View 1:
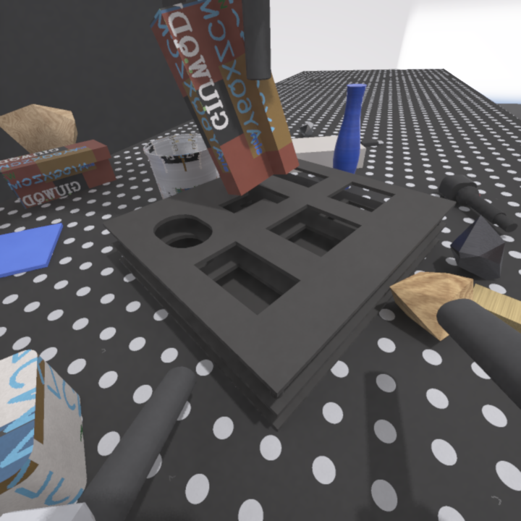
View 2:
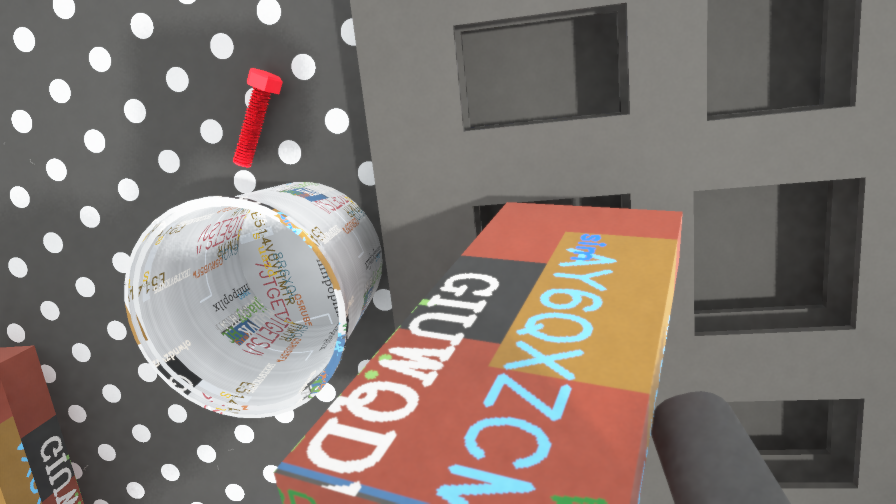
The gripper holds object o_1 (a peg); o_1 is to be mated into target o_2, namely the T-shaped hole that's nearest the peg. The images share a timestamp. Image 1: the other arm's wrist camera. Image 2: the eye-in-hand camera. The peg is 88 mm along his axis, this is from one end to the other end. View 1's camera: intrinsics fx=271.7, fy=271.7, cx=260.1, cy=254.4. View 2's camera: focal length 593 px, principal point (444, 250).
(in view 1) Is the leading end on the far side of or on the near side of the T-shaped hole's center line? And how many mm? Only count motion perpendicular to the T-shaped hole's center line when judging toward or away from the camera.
4.5 mm to the near side
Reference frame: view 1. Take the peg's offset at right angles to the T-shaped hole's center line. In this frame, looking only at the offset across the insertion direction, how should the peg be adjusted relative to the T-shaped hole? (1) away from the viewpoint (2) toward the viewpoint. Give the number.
1
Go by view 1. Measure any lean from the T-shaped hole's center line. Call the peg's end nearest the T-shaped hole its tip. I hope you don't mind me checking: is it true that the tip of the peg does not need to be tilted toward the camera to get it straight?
Yes
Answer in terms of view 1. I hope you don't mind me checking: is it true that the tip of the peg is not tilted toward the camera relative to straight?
No
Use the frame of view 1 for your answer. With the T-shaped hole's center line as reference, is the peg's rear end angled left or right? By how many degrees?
18.0° left
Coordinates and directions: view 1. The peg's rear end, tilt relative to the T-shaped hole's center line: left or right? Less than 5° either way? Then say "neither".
Left
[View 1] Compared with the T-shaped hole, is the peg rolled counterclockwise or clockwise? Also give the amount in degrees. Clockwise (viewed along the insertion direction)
3.4° clockwise
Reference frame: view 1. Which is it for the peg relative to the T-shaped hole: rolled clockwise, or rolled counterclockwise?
Clockwise
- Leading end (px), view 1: (257, 179)
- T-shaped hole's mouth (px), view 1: (248, 198)
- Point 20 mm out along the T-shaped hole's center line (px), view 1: (246, 169)
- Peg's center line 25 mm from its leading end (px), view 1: (242, 140)
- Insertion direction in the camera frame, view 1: [0.05, 0.78, 0.62]
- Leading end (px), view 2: (589, 282)
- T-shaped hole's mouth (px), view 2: (554, 274)
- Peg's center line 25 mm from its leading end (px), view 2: (565, 340)
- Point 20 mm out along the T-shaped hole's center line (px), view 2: (557, 299)
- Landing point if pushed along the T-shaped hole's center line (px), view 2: (584, 265)
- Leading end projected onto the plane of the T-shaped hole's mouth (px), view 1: (258, 200)
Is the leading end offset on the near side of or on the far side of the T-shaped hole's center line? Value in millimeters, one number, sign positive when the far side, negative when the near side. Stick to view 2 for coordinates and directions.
-1.0
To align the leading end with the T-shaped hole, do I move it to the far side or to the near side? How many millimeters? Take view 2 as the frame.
1.0 mm to the far side
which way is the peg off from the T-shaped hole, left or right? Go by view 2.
right
